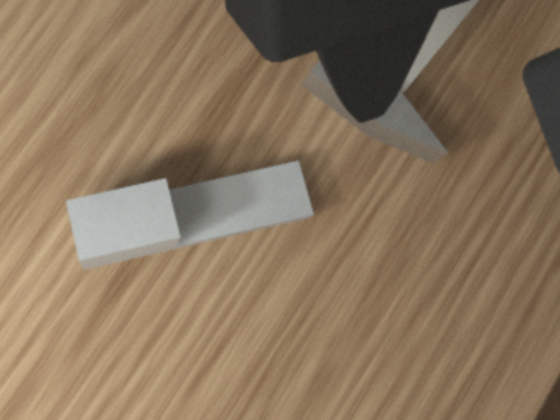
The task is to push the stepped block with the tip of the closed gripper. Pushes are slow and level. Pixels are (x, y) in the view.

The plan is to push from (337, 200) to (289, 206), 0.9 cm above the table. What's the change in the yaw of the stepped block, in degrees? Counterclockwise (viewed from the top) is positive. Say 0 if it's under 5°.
0

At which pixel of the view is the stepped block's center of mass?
(158, 219)

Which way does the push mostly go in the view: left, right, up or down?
left
